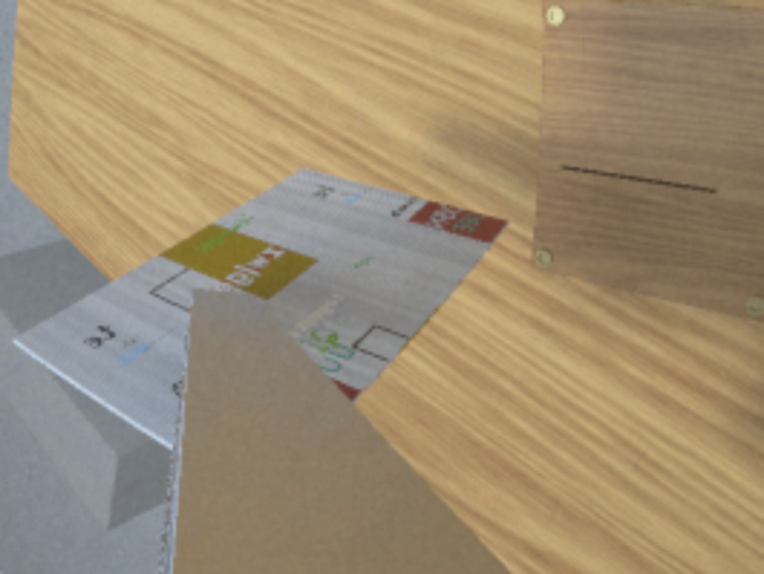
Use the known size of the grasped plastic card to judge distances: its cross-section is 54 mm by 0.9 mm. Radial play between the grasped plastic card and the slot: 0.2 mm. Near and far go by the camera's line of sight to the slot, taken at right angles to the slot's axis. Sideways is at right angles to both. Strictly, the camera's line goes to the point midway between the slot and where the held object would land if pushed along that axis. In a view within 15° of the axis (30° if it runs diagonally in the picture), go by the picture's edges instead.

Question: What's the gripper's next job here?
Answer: Tilt the grasped plastic card's tail end 11 degrees up in the image, pivoting on its tip. Turn it 6 degrees counterclockwise, as seen from its tail end. Move the grasped plastic card 27.4 mm down in the image and 21.5 mm closer to the camera. Then guide it straight in.
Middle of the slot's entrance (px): (636, 178)
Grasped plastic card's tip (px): (399, 194)
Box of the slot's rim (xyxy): [563, 165, 713, 193]
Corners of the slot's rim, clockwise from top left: (564, 165), (713, 189), (712, 193), (563, 169)
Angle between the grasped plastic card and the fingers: 45 degrees
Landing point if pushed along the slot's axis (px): (546, 134)
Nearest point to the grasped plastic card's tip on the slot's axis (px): (527, 267)
